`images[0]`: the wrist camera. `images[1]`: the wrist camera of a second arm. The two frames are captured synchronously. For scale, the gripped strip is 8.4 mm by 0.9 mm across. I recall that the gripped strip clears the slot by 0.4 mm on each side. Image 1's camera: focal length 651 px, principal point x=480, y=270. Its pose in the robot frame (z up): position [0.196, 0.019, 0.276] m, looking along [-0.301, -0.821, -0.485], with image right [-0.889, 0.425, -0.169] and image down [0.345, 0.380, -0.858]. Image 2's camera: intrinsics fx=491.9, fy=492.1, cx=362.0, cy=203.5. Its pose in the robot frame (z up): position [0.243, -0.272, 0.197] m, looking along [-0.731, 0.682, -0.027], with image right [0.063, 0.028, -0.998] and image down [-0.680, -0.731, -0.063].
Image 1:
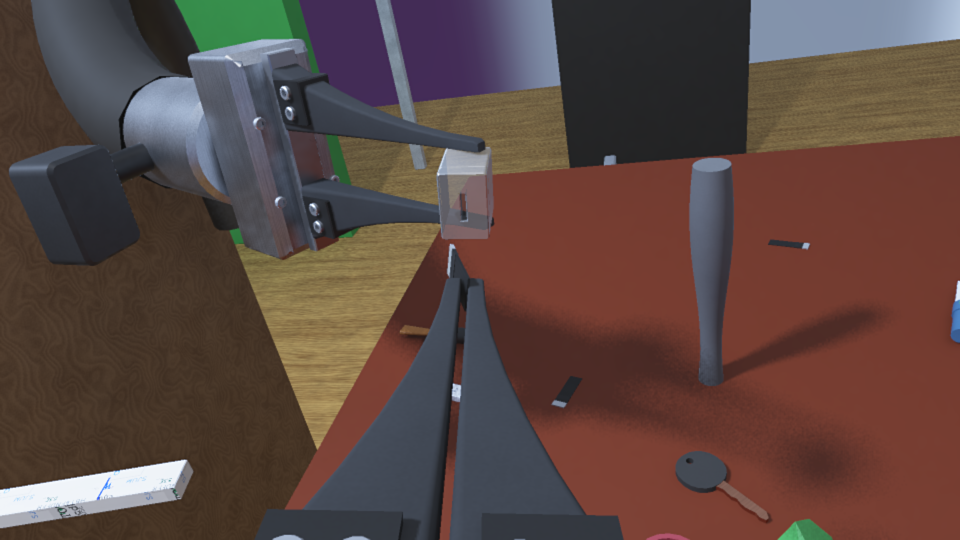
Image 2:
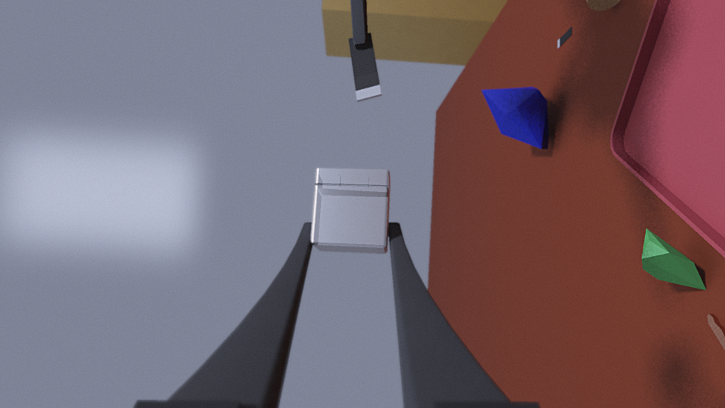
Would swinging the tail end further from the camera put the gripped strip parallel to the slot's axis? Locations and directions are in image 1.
Yes
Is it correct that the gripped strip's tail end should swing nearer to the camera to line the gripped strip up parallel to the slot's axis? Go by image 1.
No
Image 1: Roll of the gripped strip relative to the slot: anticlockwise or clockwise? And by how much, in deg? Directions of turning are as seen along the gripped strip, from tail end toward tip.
9° clockwise
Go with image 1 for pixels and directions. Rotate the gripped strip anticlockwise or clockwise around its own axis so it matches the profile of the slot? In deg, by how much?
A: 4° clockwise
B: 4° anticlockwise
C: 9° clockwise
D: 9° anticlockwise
D
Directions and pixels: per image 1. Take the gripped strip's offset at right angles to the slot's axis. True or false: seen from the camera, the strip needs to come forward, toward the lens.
True
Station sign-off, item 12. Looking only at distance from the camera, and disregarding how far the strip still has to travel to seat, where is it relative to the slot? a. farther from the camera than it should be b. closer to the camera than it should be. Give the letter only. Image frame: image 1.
a
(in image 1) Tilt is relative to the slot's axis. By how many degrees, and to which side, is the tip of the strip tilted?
12° to the left
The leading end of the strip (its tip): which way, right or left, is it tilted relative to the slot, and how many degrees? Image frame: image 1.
Left, 12°
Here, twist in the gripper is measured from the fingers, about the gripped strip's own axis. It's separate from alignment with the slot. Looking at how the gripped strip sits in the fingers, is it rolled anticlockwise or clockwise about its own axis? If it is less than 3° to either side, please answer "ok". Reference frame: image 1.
Clockwise
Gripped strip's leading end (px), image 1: x=450, y=258
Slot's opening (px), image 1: x=463, y=207
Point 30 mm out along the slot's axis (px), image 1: x=452, y=253
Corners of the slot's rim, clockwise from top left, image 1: x=459, y=194, x=465, y=194, x=466, y=220, x=461, y=220
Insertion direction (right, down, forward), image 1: [0.08, -0.50, 0.86]
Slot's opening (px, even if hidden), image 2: x=354, y=175
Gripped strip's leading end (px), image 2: x=369, y=98
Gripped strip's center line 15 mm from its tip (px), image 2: x=364, y=64
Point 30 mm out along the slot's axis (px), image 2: x=359, y=89
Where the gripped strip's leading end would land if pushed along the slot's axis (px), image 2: x=365, y=174
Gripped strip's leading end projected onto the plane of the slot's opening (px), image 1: x=460, y=217
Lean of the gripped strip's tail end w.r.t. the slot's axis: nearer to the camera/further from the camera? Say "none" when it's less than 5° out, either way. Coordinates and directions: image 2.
Further
